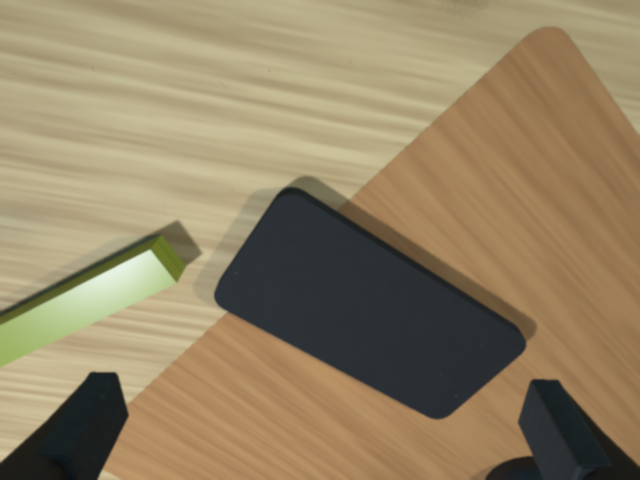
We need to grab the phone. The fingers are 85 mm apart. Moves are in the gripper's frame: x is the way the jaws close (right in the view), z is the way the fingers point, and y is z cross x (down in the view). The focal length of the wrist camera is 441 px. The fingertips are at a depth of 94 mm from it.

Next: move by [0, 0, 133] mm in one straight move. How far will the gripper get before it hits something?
About 124 mm
